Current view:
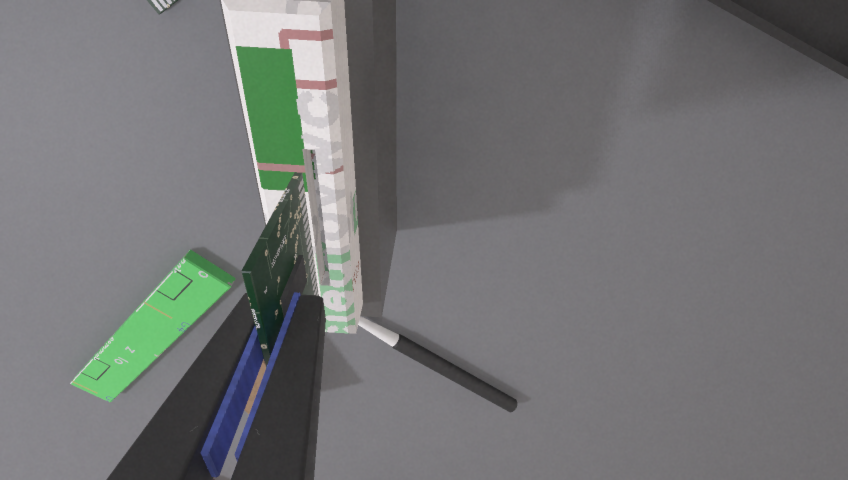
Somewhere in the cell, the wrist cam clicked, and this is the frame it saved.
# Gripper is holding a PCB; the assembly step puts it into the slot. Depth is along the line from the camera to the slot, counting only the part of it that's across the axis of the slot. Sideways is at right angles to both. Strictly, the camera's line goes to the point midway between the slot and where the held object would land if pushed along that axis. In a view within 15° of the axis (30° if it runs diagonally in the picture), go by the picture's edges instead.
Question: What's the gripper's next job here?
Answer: It's lined up and straight, so slide it straight in.

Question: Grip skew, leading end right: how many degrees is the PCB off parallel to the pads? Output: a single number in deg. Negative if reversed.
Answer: 1

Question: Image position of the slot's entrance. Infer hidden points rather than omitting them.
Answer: (317, 224)

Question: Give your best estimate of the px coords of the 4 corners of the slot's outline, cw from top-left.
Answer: (302, 148), (315, 149), (330, 285), (320, 285)

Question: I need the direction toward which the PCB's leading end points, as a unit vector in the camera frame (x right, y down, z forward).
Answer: [0.04, -0.61, 0.79]

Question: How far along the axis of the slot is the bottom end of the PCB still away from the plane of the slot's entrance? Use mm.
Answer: 9.3 mm

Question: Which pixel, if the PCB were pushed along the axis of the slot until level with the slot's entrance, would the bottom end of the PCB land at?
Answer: (318, 224)
